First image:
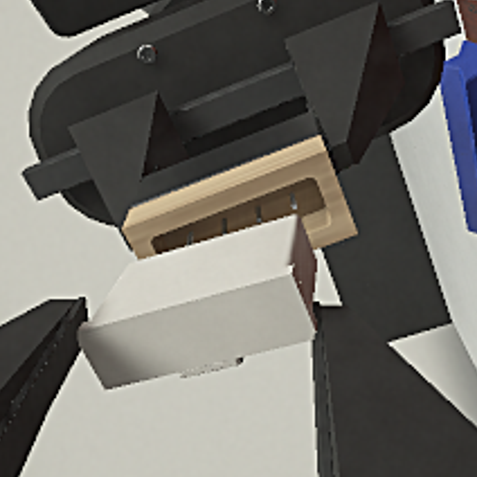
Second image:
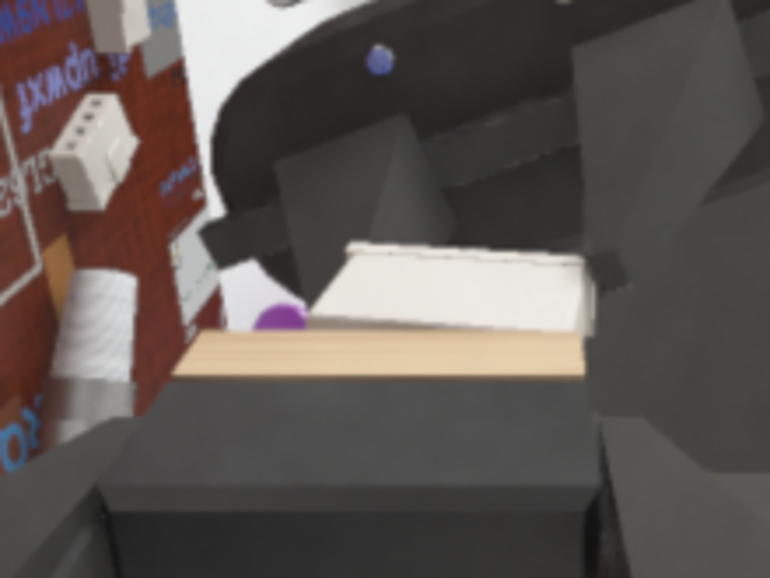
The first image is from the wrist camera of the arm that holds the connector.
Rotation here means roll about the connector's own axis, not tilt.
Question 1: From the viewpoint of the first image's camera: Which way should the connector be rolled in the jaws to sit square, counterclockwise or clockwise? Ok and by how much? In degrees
clockwise, 21°
